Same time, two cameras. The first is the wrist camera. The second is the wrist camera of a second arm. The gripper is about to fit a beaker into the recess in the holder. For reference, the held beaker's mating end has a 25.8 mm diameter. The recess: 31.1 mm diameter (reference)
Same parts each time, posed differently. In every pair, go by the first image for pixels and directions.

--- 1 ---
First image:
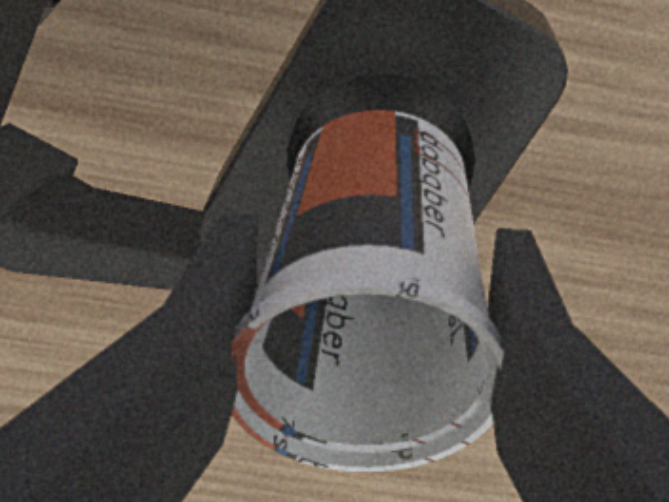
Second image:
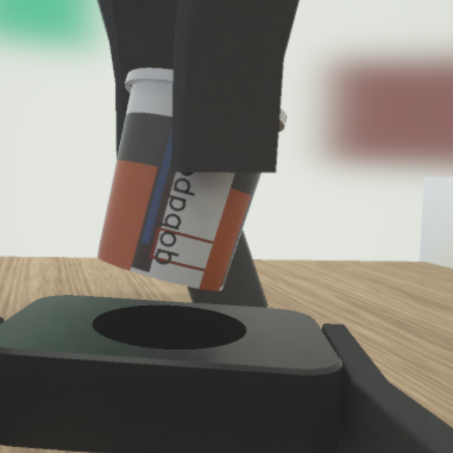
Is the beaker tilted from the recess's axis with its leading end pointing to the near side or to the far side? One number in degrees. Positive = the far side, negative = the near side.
-13
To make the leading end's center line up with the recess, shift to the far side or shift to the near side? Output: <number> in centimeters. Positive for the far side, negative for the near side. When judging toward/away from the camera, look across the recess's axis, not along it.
0.3
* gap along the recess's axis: 1.1 cm

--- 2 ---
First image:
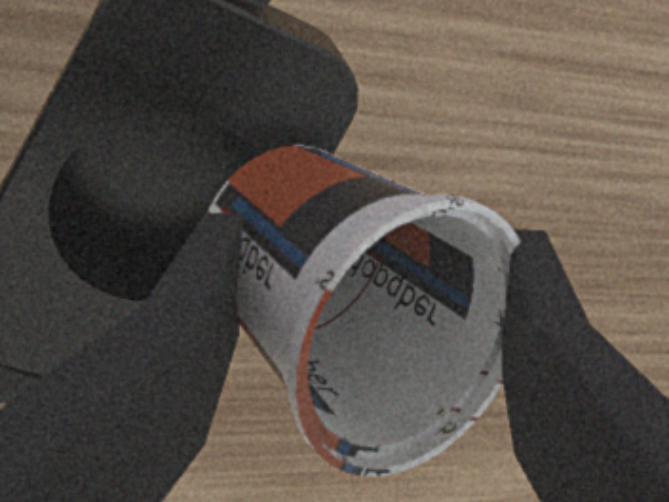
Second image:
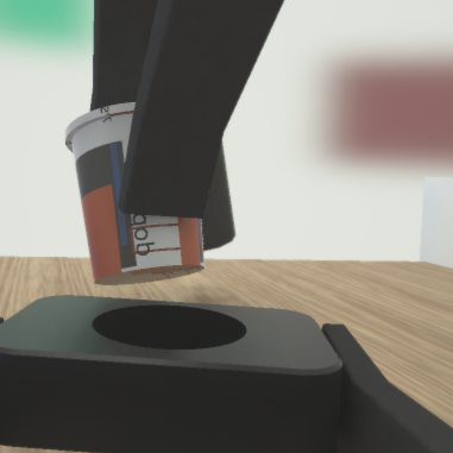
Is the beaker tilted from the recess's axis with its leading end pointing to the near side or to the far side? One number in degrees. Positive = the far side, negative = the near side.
1
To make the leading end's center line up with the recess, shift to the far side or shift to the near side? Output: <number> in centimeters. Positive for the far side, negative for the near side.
-0.3
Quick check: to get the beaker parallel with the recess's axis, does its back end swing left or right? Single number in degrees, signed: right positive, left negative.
-21
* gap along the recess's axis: 0.6 cm

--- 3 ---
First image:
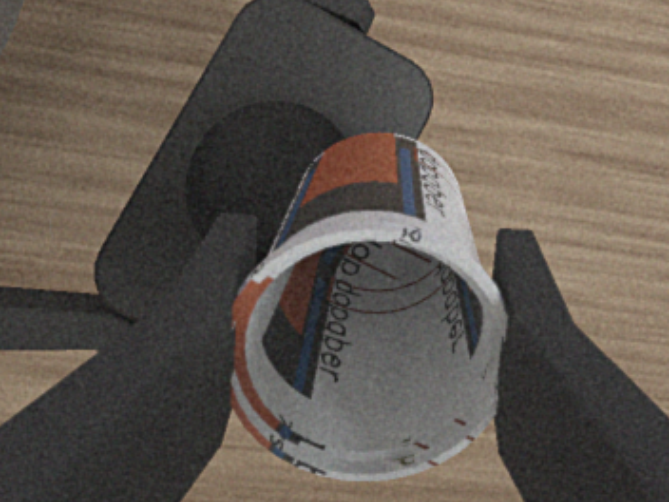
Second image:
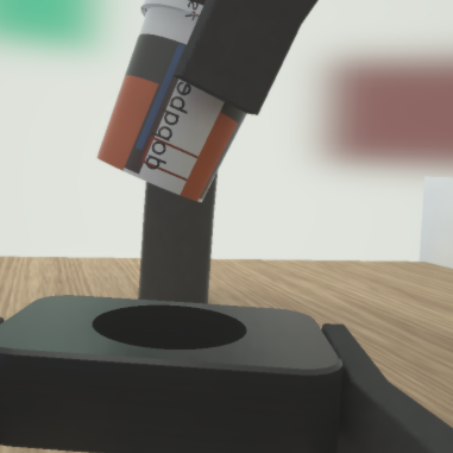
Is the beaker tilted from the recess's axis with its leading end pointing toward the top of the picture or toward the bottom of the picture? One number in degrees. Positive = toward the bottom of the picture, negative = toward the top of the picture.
-18
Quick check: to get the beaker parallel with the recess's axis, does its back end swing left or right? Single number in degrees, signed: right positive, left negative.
9
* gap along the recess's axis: 2.9 cm

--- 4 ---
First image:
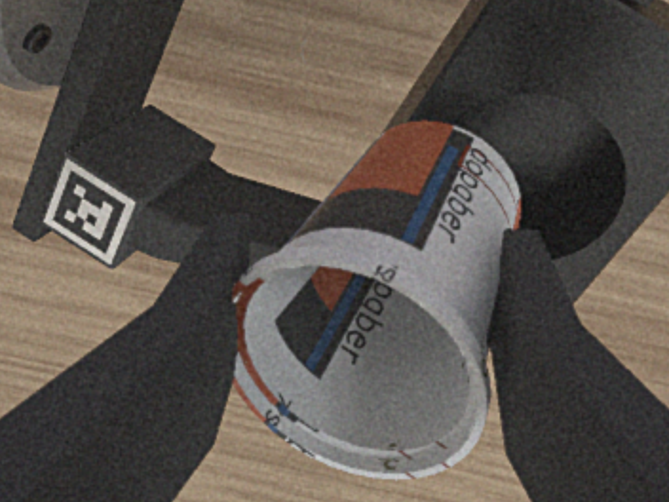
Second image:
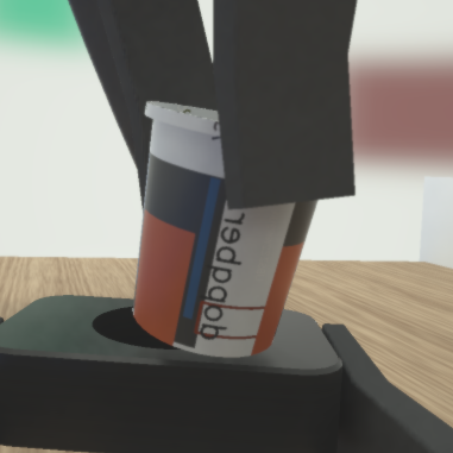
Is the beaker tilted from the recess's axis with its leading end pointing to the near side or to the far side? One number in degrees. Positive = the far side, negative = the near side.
-3
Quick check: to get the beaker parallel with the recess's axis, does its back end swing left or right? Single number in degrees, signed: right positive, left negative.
12
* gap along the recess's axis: 0.5 cm

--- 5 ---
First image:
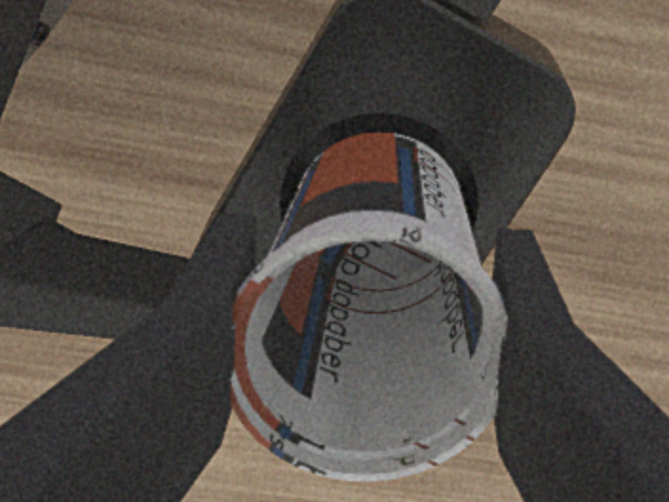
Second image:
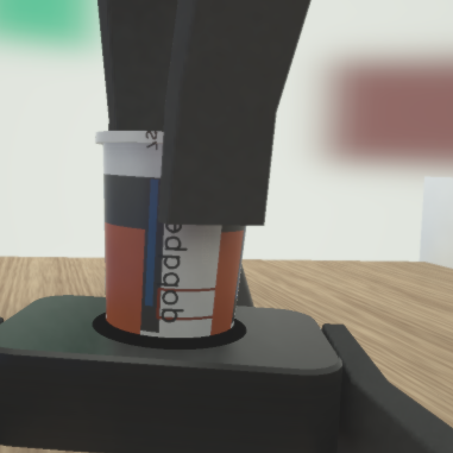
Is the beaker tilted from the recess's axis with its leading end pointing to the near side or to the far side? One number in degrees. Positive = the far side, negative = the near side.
0
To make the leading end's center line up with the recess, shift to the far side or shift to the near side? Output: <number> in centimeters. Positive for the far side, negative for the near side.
0.0
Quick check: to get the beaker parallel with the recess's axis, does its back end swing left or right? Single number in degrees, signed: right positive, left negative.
0
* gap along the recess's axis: 0.1 cm

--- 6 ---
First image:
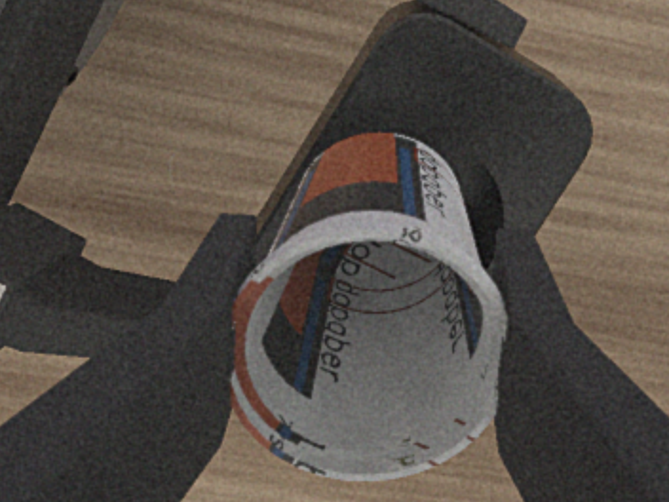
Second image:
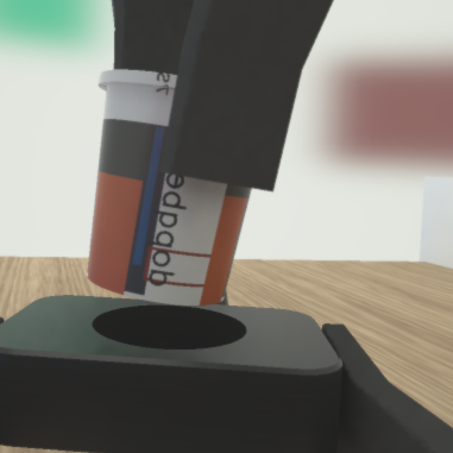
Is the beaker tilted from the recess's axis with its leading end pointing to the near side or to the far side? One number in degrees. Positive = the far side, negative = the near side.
-6
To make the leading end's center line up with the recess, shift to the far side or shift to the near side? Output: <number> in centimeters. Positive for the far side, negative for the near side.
0.7
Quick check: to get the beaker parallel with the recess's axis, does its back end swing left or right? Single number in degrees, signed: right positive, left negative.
4
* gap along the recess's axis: 1.0 cm
